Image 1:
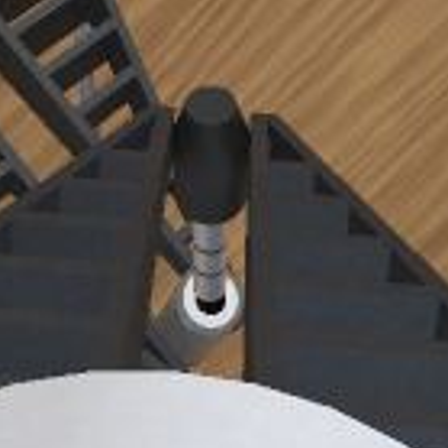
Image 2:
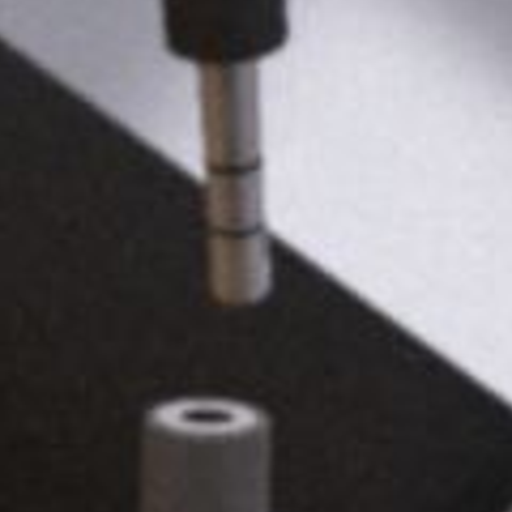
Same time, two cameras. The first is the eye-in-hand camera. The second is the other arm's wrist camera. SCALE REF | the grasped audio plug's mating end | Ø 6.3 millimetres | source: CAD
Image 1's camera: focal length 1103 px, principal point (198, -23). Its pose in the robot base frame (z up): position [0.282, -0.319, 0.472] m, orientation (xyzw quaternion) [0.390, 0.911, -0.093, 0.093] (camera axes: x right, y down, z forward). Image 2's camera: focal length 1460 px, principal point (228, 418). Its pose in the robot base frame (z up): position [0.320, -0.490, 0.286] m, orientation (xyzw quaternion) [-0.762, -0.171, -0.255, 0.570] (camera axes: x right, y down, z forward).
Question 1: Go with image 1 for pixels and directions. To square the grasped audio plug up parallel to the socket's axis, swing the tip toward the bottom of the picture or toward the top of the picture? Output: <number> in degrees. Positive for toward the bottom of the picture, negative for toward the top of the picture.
-18

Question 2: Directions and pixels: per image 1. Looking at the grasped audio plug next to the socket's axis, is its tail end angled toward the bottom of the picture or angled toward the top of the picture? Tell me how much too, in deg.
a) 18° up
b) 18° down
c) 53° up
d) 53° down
a

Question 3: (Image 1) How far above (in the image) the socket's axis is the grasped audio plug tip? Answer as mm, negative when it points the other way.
-1.8

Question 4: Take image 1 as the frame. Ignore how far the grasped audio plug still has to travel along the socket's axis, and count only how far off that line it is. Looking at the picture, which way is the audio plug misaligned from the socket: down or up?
Down

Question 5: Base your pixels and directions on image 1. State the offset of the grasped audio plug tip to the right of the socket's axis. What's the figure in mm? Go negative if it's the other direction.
-2.9

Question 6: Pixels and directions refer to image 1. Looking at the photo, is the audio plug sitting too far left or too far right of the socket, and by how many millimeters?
Too far left, 2.9 mm
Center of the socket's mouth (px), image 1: (210, 298)
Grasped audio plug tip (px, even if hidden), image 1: (209, 289)
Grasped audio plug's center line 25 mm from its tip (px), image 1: (210, 211)
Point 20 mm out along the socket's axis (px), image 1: (229, 273)
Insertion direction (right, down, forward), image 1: [-0.17, 0.48, 0.86]
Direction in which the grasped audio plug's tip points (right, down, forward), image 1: [0.00, 0.74, 0.68]
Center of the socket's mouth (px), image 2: (207, 416)
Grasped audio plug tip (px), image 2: (241, 294)
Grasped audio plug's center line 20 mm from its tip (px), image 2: (231, 131)
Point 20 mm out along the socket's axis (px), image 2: (212, 245)
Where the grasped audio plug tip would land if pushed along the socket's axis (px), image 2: (236, 419)
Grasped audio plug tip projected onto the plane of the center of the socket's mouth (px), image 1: (196, 307)
